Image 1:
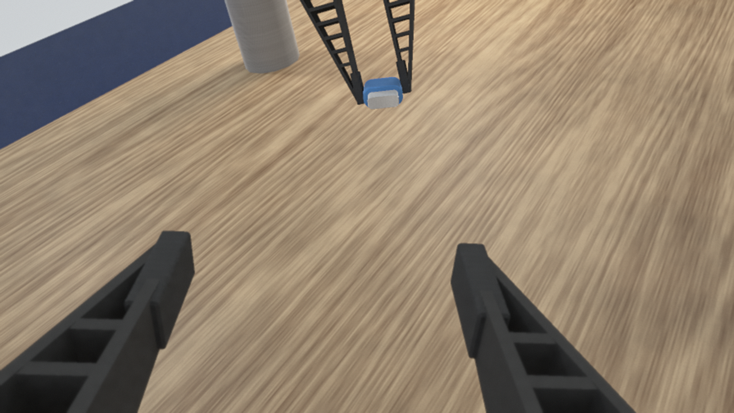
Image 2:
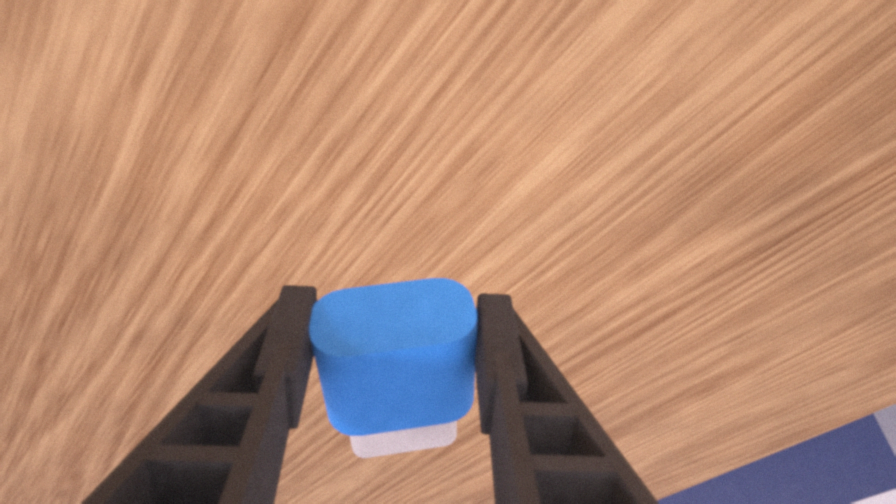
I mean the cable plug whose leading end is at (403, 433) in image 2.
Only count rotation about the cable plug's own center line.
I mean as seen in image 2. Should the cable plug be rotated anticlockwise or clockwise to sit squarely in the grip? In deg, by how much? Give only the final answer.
9° clockwise
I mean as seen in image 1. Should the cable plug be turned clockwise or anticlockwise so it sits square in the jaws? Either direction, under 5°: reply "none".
Anticlockwise
